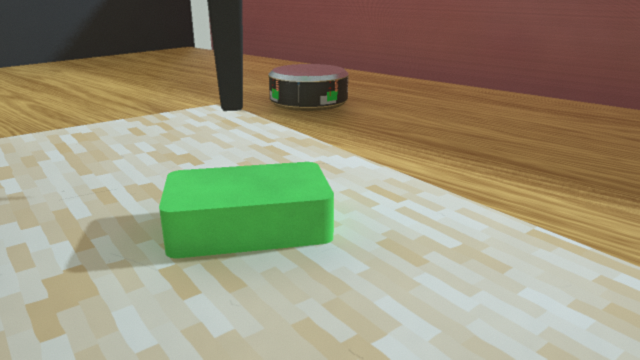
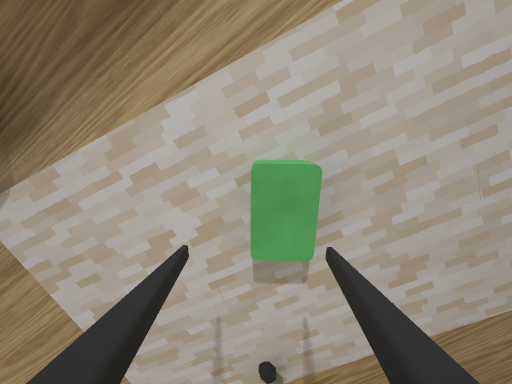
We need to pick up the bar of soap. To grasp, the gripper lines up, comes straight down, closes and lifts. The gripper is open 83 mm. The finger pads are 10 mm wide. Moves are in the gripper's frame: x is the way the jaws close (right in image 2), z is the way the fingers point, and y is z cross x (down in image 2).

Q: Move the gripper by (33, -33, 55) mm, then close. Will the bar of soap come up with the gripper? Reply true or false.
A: true

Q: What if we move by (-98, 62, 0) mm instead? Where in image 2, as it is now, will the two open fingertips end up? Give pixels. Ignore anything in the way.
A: (55, 328) and (175, 330)

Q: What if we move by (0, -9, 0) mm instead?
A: (187, 237) and (327, 239)

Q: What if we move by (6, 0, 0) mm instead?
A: (198, 251) and (336, 253)

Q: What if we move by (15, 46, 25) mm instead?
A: (223, 285) and (328, 286)
